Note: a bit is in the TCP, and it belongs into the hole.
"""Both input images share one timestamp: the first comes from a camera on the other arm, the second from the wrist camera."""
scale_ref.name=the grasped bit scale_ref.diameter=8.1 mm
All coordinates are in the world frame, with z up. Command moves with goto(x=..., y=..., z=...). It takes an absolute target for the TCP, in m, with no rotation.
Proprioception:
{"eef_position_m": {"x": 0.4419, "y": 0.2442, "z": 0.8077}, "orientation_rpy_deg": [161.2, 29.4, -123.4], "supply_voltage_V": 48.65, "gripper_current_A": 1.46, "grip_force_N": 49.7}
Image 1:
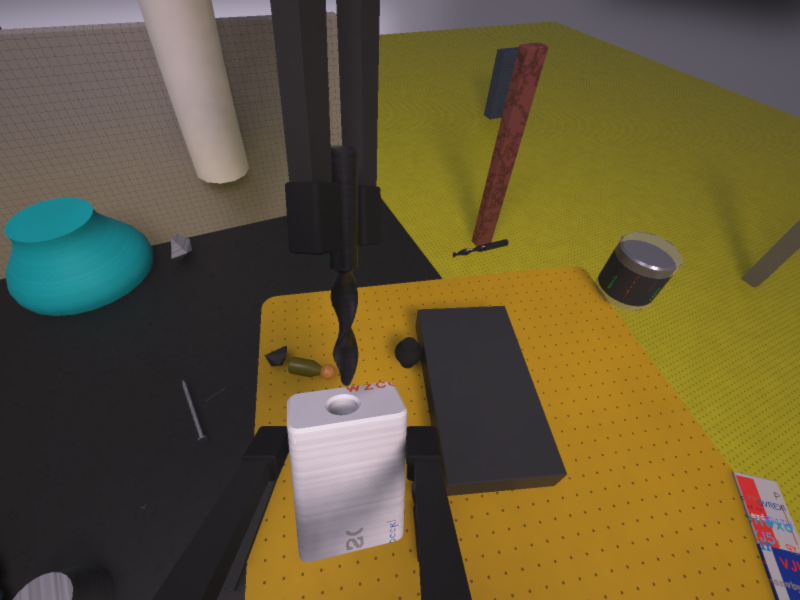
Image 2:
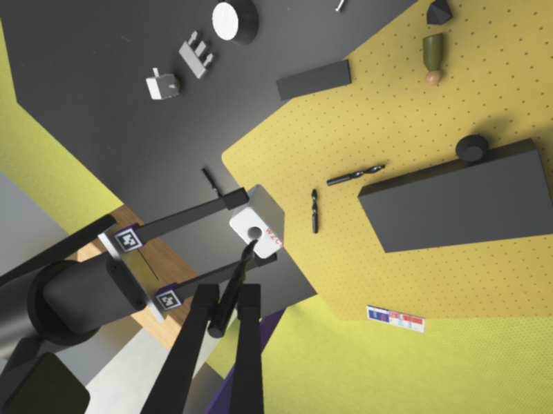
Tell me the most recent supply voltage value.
48.65 V
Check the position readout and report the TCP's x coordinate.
0.4419 m
